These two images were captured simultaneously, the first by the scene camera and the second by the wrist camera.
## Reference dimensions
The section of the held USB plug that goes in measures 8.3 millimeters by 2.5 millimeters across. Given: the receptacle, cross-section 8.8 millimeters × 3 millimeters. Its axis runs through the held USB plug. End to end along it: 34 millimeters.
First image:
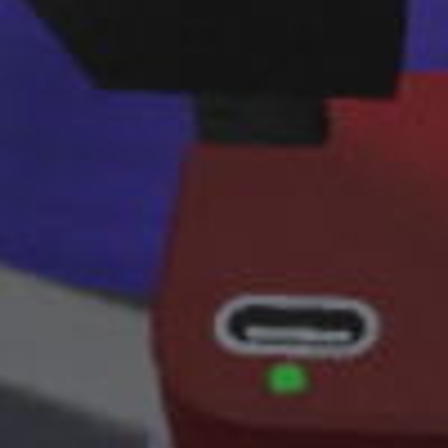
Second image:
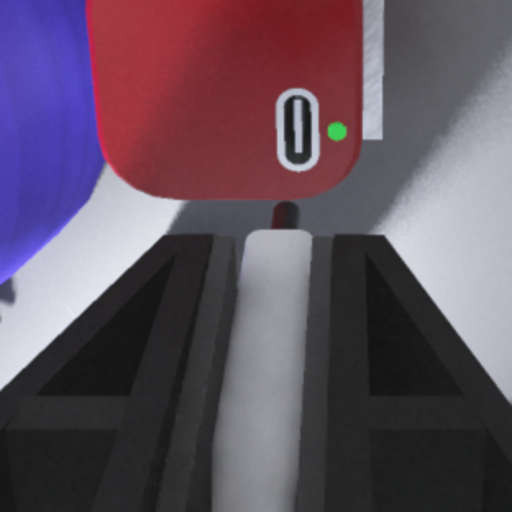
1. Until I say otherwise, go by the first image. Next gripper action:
It's lined up and straight, so slide it straight in.
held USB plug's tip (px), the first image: (263, 133)
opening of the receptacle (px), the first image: (296, 326)
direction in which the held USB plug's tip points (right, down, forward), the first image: [0.13, 0.68, 0.73]
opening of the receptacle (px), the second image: (297, 130)
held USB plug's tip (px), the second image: (287, 237)
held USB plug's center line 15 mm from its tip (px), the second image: (275, 363)
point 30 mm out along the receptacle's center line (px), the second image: (278, 329)
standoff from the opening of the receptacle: 18.6 mm
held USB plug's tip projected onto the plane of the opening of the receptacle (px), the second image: (298, 130)
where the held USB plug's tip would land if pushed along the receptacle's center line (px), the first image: (296, 326)
